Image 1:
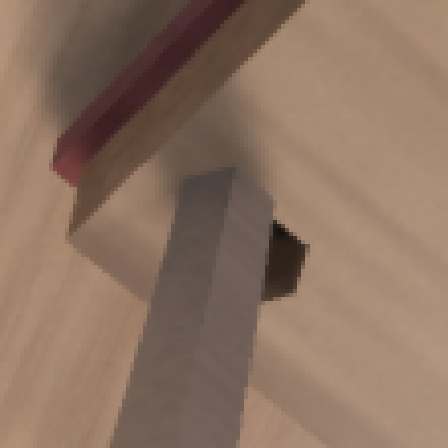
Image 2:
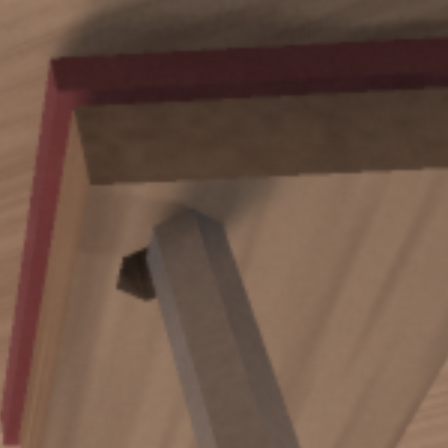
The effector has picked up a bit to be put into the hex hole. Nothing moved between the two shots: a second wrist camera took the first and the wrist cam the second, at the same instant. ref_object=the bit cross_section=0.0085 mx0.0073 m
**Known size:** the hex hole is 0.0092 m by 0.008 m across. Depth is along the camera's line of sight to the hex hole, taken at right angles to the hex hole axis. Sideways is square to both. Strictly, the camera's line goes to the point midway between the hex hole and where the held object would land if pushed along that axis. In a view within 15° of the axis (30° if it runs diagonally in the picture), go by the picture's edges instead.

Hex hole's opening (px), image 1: (254, 261)
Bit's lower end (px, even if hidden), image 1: (224, 210)
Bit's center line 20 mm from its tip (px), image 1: (198, 334)
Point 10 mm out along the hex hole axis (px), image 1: (253, 326)
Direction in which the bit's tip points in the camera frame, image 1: [0.10, -0.40, 0.91]
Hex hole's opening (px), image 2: (154, 271)
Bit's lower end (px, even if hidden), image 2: (182, 238)
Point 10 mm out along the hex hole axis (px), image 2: (170, 335)
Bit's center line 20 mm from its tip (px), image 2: (220, 360)
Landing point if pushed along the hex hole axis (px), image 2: (182, 235)
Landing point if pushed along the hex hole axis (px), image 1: (225, 207)
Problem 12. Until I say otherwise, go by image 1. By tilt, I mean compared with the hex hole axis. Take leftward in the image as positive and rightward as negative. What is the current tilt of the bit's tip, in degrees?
-4°
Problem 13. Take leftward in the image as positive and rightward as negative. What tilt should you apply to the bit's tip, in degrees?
4°
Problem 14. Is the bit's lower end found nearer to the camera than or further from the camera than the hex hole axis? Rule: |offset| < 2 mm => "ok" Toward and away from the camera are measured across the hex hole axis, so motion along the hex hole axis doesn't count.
Nearer
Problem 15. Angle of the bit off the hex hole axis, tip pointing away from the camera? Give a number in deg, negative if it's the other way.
3
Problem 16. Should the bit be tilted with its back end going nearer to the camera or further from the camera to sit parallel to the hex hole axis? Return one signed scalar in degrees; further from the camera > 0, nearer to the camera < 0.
3
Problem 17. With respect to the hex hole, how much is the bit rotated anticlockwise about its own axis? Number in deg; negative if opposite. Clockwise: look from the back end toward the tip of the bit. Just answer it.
0
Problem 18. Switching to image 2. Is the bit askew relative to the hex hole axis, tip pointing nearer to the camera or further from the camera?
Further
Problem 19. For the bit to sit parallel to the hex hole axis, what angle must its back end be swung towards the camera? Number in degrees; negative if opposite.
-5
